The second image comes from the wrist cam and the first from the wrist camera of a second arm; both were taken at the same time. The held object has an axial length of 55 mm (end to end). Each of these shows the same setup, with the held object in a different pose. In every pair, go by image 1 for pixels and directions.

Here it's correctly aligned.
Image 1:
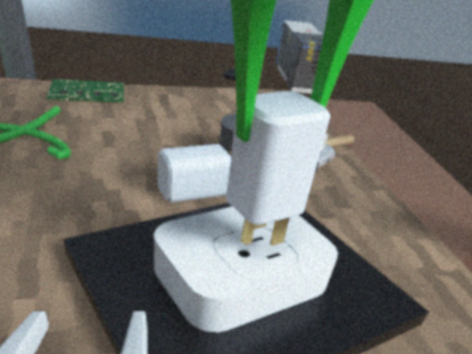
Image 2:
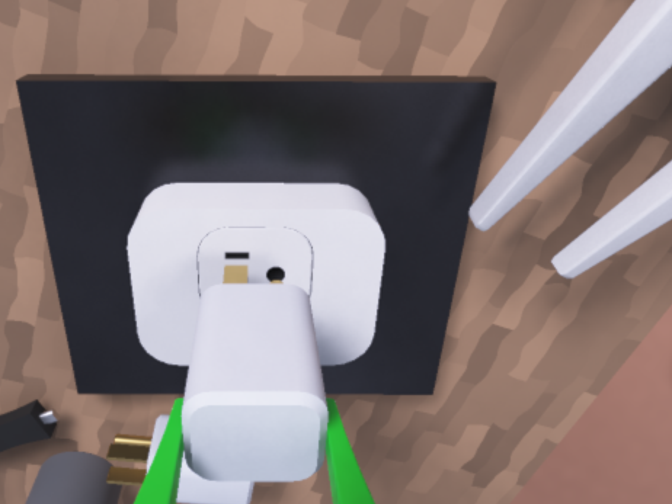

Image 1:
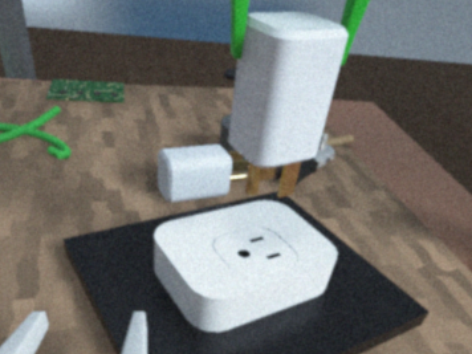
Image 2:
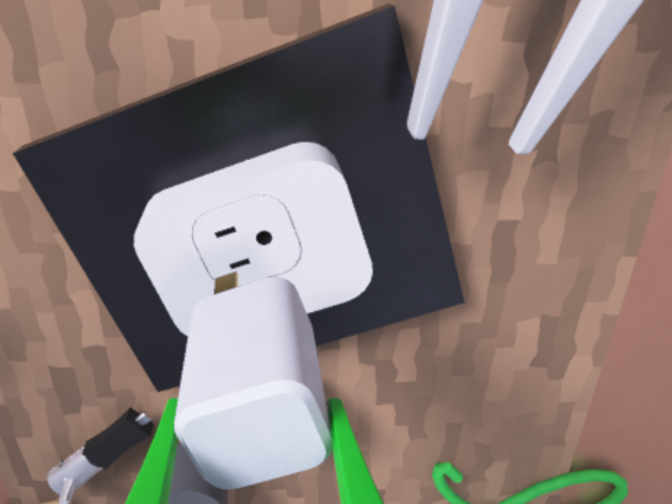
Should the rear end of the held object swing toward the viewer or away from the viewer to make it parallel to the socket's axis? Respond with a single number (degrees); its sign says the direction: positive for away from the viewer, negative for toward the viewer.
1
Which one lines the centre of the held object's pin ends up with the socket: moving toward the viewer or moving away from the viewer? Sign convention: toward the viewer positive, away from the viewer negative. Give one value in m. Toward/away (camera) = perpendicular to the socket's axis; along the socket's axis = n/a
-0.0024
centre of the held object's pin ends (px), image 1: (264, 190)
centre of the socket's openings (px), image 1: (255, 250)
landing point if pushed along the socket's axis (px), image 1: (251, 253)

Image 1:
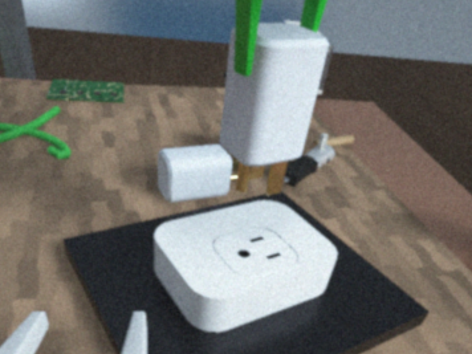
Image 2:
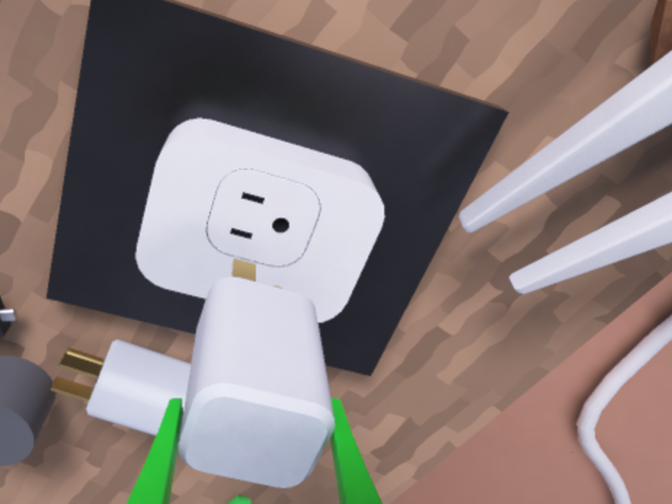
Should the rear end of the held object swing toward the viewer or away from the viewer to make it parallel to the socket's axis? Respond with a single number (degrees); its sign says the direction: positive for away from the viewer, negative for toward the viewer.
0
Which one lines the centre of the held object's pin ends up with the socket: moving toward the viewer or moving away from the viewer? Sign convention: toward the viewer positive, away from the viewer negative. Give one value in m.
0.0063
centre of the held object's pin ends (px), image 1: (253, 188)
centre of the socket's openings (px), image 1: (255, 250)
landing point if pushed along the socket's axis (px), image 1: (244, 239)

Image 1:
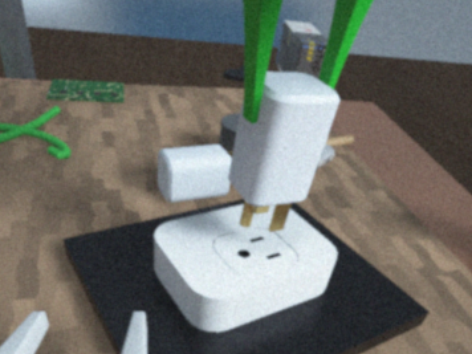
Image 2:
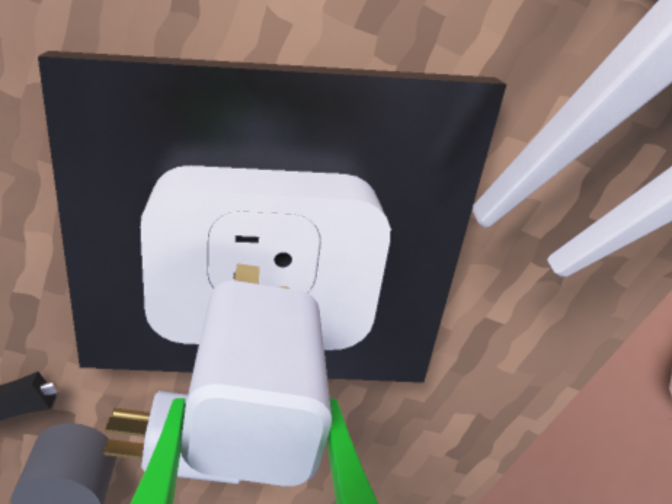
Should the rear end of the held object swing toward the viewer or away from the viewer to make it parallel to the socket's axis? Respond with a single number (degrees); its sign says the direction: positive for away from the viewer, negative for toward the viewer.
0
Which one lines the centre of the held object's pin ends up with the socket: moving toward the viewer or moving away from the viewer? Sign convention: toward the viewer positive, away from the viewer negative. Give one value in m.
0.0017
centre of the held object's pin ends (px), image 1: (257, 223)
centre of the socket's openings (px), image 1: (255, 250)
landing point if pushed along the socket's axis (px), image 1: (252, 247)

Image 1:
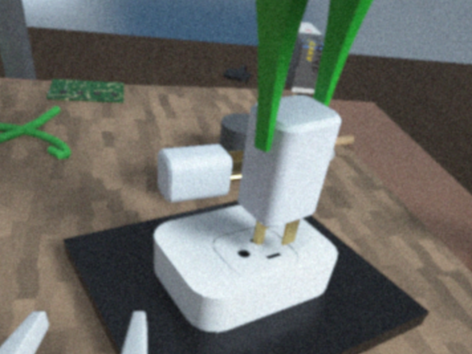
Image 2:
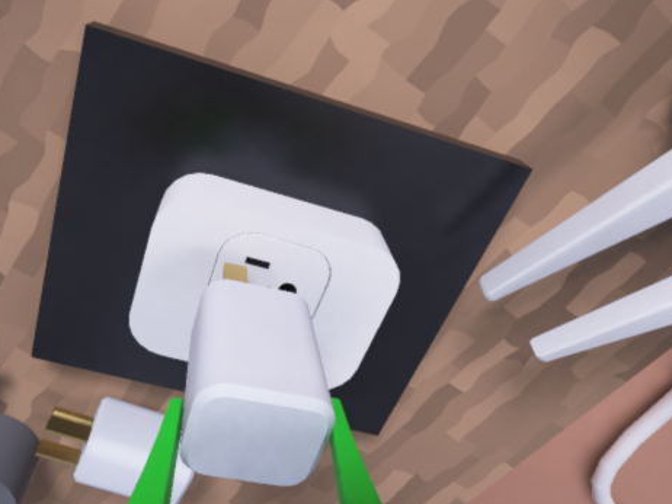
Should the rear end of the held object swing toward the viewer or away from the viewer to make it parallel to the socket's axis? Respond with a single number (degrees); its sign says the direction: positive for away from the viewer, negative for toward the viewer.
2
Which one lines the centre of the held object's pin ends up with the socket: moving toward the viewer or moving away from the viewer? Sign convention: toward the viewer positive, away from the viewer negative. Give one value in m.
0.0042
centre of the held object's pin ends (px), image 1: (268, 238)
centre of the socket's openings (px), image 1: (255, 250)
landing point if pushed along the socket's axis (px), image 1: (267, 246)
